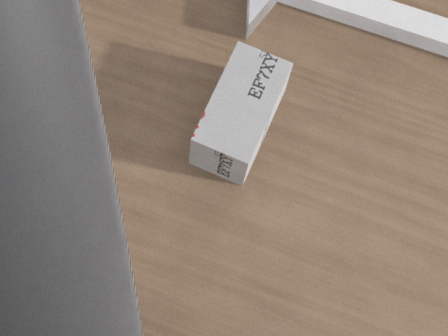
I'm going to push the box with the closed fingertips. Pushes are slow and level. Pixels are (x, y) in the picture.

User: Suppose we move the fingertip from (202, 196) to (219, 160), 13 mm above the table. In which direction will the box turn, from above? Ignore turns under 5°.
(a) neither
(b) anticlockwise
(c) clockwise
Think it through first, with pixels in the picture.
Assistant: In the picture, it goes mostly up.
The center of mass is at (240, 113). Projected to the push's height, it's at (239, 117).
The push's line passes through the center of mass.
Pushing up, through the center of mass, slides it with almost no turn.
Answer: a
